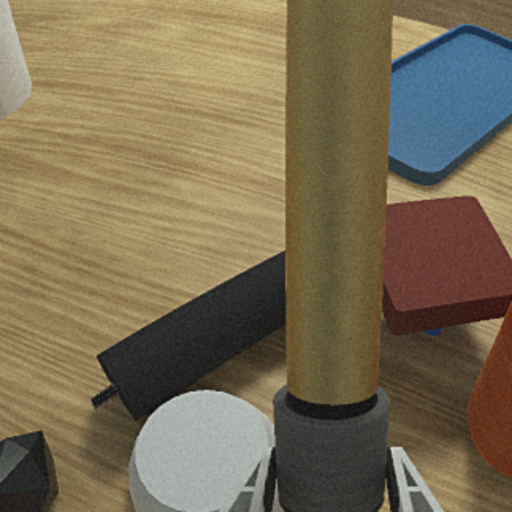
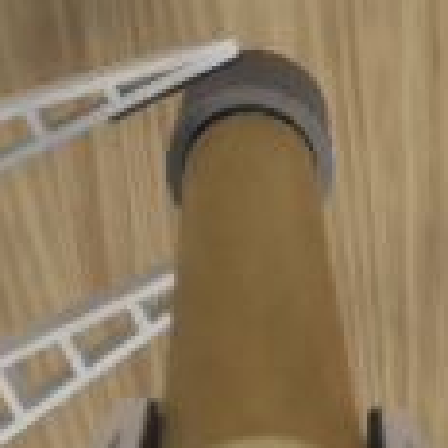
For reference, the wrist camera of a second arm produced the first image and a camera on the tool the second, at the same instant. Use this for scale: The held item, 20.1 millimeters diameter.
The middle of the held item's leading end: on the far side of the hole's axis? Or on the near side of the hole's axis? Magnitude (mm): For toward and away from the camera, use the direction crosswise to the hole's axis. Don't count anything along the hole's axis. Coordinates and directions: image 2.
Far side, 0.2 mm
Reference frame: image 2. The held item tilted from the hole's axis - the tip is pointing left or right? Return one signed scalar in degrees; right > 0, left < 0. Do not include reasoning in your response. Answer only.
-2.1
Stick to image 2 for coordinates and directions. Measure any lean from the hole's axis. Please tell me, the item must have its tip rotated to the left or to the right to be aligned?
To the right.
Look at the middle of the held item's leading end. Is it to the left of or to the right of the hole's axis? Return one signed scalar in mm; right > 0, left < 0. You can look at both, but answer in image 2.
0.2
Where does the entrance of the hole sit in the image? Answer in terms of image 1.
(331, 397)
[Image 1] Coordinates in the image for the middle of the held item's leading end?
(332, 385)
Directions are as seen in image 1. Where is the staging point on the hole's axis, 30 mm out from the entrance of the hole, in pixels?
(331, 266)
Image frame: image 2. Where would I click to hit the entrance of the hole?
(249, 169)
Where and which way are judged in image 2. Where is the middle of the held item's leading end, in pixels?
(249, 176)
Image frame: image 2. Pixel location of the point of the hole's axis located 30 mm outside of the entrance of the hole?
(243, 233)
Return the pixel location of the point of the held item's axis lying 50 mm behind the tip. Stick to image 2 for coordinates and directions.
(254, 298)
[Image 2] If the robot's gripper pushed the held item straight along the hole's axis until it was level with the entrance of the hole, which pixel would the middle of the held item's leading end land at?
(250, 170)
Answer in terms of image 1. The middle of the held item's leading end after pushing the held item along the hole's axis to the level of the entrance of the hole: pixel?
(332, 397)
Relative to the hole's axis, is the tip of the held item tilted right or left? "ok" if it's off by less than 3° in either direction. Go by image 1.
ok
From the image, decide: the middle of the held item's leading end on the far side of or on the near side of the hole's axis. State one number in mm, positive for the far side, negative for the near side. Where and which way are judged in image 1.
0.1
